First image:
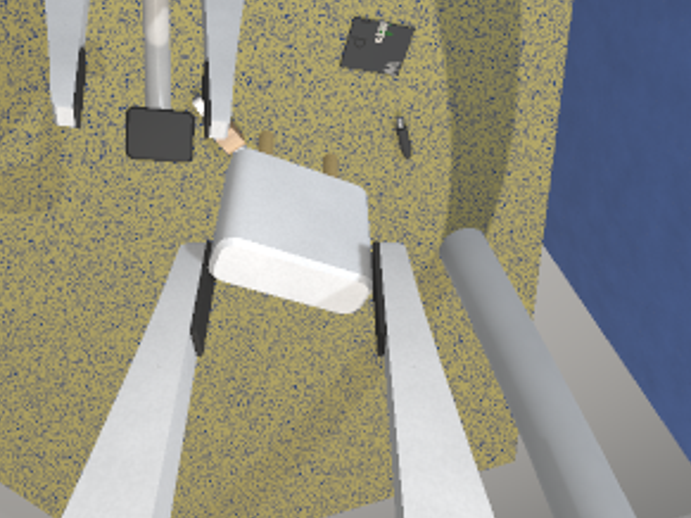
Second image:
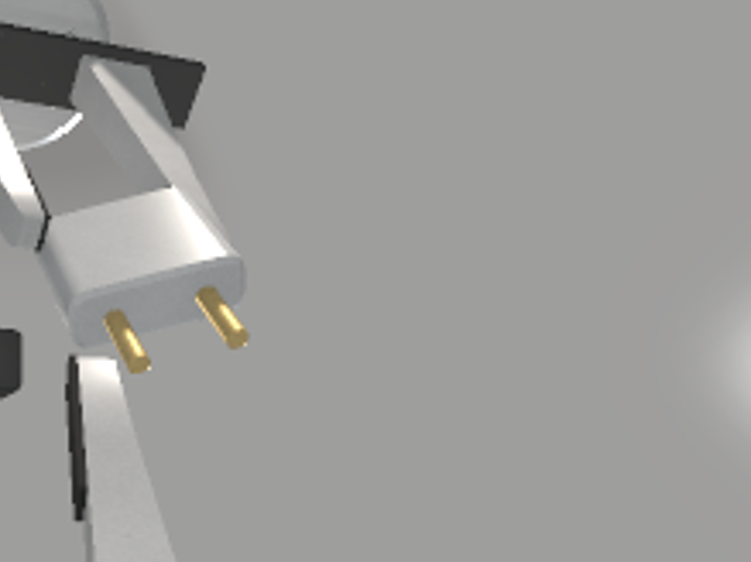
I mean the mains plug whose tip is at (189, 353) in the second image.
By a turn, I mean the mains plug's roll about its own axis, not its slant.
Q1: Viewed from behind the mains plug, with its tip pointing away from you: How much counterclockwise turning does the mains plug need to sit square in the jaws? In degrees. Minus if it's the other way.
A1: 23.1
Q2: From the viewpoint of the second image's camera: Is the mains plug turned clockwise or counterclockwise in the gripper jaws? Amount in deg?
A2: Counterclockwise, 23.1°
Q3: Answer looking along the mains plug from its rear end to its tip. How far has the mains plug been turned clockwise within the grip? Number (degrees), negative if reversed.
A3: 23.1
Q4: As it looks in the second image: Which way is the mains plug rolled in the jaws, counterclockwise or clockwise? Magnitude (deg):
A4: Counterclockwise, 23.1°
